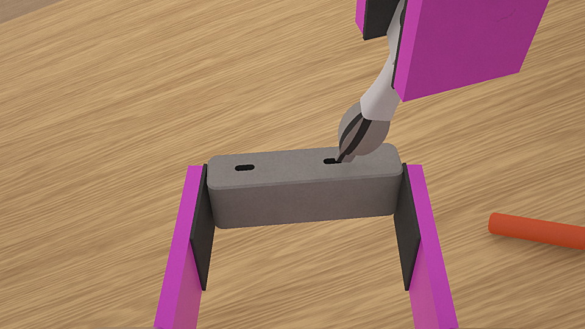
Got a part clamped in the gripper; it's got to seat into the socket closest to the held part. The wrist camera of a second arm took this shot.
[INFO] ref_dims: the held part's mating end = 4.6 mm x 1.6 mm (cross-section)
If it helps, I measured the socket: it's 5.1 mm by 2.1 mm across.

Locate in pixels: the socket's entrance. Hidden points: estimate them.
[333, 160]

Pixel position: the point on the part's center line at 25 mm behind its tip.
[378, 104]

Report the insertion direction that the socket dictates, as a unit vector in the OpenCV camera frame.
[0.02, 0.71, 0.70]

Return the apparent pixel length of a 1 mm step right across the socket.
3.9

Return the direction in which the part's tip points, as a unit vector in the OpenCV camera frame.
[-0.22, 0.46, 0.86]

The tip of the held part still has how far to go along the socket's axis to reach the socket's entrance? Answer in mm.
2.0 mm

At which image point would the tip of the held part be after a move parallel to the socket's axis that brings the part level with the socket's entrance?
[343, 165]

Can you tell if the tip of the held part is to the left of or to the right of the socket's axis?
Right

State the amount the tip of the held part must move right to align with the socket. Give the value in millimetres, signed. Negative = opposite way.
-2.6

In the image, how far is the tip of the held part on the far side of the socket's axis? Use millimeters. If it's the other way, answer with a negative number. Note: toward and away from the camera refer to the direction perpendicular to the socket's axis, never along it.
-1.3

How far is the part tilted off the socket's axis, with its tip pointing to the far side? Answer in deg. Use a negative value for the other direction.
16

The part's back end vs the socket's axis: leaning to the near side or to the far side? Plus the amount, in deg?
Near side, 16 degrees
